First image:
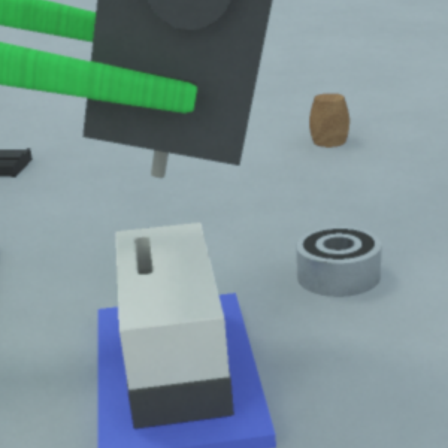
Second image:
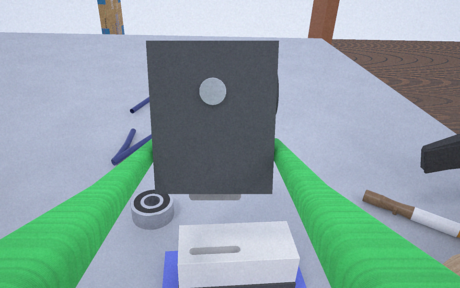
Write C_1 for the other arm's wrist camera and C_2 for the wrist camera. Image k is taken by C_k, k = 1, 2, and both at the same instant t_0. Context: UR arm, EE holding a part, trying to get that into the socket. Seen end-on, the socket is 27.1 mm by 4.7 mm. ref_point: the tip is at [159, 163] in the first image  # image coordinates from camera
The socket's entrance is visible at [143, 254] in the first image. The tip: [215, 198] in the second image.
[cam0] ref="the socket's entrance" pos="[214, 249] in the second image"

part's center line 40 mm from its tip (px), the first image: [181, 17]
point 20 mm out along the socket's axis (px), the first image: [134, 191]
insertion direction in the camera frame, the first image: [0.04, 0.84, 0.54]
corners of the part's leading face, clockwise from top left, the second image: [191, 197], [239, 197], [239, 200], [190, 200]
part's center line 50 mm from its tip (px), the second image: [214, 99]
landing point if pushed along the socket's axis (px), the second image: [214, 238]
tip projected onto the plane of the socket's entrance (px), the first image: [169, 251]
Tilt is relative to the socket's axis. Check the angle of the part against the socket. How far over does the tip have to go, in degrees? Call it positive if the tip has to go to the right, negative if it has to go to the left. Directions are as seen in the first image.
+15°
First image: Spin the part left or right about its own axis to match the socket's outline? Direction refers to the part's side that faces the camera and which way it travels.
right
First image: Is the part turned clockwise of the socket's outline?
Yes.
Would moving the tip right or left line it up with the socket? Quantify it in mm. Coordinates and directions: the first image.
left, 7.9 mm
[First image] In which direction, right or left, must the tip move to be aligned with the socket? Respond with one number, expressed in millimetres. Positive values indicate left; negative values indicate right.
7.9
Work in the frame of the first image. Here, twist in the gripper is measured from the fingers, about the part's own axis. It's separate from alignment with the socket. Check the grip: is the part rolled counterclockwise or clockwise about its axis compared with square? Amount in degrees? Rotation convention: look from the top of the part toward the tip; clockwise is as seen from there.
0°
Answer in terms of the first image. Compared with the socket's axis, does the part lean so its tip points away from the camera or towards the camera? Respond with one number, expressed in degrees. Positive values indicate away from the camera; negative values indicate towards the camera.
0
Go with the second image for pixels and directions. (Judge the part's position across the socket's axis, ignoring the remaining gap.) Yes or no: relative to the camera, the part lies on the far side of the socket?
Yes
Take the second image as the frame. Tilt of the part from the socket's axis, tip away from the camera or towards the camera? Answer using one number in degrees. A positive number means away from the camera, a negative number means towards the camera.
-15
